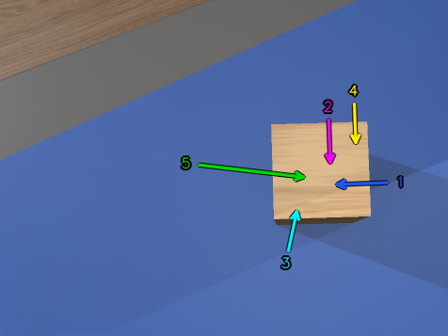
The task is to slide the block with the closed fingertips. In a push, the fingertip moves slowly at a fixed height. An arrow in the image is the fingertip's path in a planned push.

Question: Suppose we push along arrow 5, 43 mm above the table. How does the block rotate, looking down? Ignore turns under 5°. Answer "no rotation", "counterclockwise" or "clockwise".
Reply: no rotation

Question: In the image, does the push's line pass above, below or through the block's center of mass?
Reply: Through it

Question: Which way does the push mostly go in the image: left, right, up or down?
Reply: right
